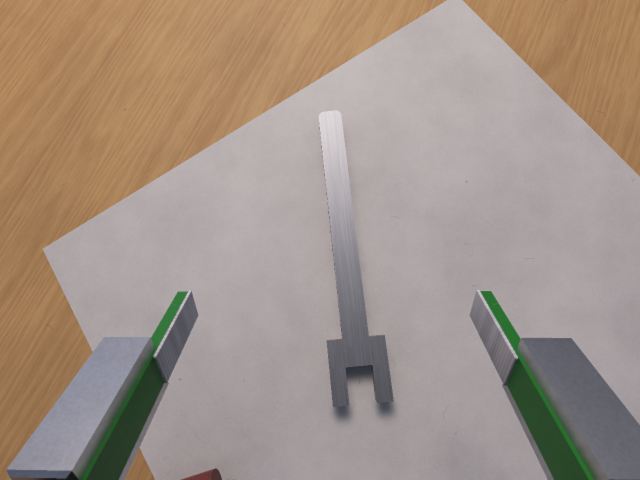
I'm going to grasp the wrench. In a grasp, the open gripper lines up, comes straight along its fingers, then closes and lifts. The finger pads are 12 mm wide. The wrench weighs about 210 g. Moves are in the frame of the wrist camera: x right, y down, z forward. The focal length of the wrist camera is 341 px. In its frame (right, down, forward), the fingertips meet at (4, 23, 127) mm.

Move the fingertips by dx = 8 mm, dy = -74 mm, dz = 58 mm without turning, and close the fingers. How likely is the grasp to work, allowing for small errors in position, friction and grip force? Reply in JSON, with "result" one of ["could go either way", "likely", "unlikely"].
{"result": "unlikely"}
